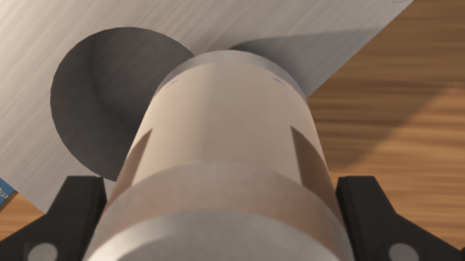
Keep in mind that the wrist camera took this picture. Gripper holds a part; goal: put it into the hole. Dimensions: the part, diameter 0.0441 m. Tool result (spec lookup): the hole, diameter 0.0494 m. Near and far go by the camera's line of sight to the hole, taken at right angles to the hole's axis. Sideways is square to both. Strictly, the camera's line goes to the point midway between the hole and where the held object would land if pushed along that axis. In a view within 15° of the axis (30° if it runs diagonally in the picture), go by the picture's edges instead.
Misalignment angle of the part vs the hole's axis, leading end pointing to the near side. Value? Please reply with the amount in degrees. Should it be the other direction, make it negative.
-1

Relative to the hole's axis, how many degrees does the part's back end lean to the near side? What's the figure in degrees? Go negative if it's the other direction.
1

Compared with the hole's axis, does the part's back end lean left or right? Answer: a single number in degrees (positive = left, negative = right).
-2

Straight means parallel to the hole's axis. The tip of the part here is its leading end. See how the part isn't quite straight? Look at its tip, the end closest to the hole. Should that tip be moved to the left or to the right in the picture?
Right

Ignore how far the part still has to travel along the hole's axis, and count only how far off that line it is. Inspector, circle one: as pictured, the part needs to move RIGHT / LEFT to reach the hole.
Left

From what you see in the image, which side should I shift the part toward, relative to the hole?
The left

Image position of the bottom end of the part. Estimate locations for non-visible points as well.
(229, 125)

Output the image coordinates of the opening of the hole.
(133, 110)

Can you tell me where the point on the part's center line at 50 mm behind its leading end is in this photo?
(222, 239)

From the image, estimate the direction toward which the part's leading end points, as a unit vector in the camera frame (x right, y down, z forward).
[0.06, -0.30, 0.95]

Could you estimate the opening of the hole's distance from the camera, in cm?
15.8 cm

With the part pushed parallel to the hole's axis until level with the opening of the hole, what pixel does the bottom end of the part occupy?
(230, 116)

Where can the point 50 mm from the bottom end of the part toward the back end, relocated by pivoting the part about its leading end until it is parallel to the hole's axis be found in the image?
(209, 239)
